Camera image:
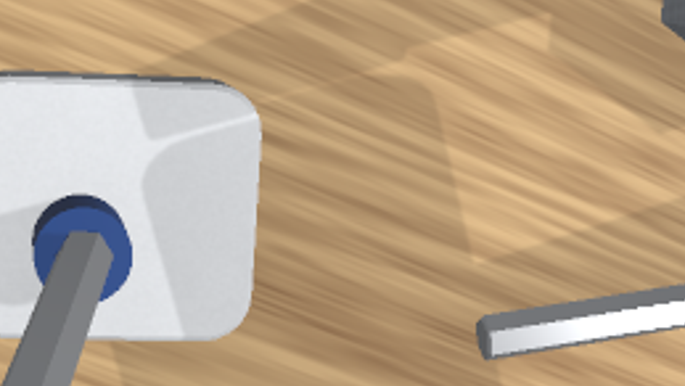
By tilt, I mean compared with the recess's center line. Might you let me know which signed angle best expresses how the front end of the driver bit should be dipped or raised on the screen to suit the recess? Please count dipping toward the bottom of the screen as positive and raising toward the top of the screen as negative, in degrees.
+10°
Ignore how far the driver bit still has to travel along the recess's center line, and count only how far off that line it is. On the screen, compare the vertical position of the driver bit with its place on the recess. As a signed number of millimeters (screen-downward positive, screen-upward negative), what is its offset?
-1.0 mm
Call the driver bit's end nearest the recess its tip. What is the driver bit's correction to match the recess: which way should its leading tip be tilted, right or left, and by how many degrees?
Left, 12 degrees
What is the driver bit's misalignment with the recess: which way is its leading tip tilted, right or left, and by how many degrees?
Right, 12 degrees
